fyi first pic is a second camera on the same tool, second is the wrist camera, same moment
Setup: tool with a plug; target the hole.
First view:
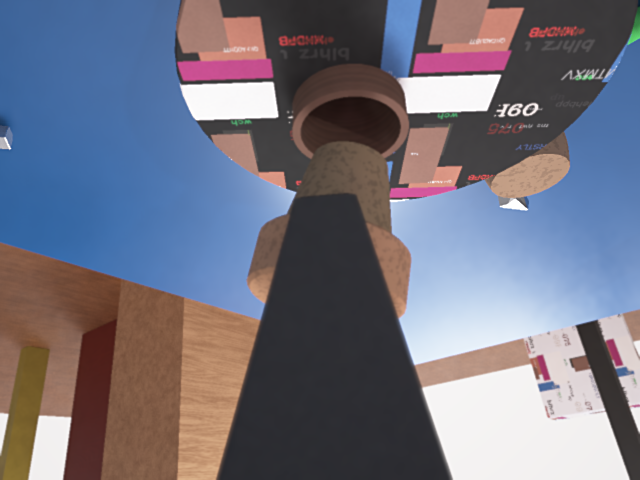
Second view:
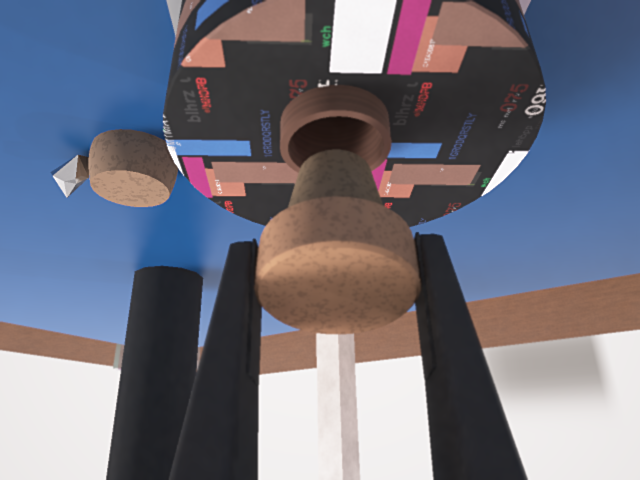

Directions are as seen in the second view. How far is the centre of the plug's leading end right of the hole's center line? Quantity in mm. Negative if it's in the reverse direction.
-0.6
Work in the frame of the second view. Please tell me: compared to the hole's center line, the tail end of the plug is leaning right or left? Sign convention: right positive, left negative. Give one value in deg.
-1
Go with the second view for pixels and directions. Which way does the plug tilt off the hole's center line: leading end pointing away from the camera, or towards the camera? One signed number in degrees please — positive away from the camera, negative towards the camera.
+12
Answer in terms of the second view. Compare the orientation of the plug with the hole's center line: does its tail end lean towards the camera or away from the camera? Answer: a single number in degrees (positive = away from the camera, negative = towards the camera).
-12
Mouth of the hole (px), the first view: [350, 132]
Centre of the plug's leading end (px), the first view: [349, 165]
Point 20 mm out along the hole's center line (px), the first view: [354, 189]
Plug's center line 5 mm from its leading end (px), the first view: [347, 180]
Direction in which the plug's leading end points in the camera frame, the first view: [0.18, -0.89, 0.42]
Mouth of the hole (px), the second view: [335, 149]
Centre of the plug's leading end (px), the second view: [335, 178]
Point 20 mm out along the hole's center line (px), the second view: [338, 204]
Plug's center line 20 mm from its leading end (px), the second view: [336, 229]
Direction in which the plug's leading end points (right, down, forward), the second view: [0.01, -0.77, 0.63]
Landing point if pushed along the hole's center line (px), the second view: [333, 147]
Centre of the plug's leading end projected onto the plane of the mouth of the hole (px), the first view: [348, 134]
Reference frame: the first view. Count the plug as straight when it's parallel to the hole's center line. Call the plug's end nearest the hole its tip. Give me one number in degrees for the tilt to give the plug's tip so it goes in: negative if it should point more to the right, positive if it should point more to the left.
+12°
